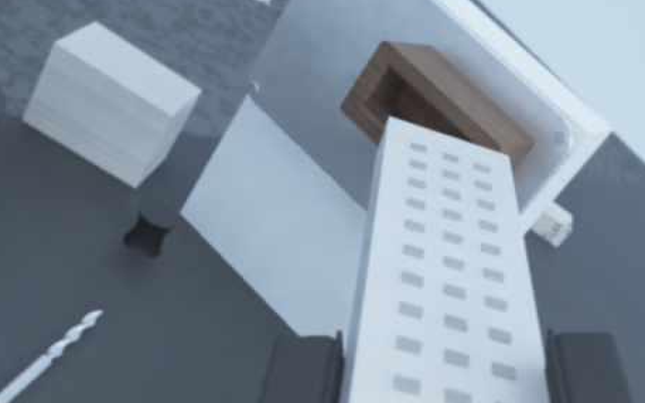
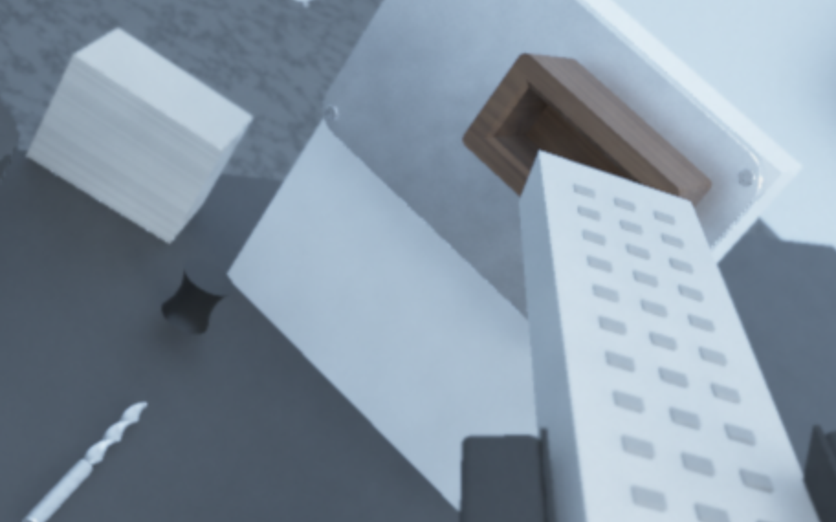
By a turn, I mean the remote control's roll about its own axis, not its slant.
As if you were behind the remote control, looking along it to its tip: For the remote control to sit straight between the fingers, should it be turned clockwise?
No
